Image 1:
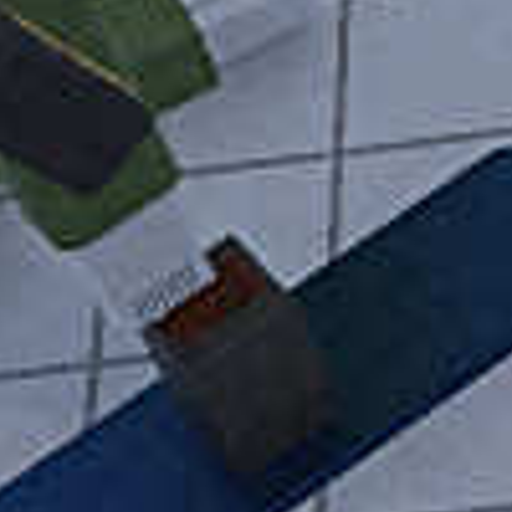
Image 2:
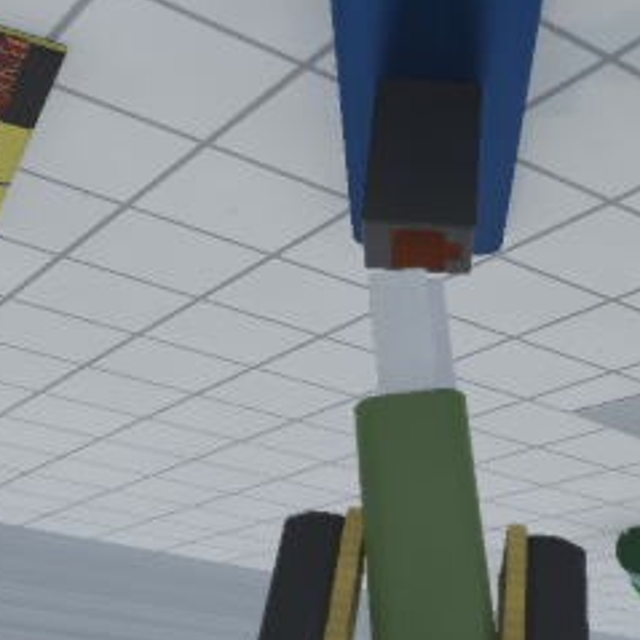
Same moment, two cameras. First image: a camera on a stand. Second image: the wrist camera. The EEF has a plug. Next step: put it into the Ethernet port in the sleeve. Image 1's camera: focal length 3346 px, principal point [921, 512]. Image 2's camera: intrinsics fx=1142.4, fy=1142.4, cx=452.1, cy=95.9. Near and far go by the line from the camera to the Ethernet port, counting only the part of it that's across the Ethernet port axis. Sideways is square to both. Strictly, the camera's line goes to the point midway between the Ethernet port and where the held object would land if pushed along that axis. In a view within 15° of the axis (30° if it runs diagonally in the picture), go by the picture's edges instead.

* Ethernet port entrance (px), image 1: [209, 300]
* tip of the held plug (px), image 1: [159, 294]
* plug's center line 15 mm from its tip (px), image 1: [104, 196]
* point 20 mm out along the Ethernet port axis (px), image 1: [155, 187]
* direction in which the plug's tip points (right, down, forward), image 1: [0.23, 0.66, 0.72]
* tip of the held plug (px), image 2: [396, 289]
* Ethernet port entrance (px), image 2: [417, 249]
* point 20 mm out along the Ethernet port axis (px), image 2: [406, 404]
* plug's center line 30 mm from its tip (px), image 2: [423, 551]
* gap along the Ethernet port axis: 8 mm
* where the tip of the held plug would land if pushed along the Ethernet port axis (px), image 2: [401, 231]
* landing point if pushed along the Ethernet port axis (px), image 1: [180, 337]

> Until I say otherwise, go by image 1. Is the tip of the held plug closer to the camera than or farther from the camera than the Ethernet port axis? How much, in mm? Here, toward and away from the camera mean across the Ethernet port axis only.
closer, 3 mm

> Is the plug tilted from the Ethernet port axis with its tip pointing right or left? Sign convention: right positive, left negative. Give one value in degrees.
3

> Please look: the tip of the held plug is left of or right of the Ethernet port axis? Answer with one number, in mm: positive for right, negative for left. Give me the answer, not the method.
-5

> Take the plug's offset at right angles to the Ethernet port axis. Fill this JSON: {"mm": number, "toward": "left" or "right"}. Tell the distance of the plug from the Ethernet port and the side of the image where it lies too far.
{"mm": 5, "toward": "left"}

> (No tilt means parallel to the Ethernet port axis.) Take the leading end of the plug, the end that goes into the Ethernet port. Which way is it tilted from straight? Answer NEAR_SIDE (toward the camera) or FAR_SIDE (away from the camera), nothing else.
NEAR_SIDE

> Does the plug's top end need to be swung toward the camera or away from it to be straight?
The top end needs to be swung toward the camera.
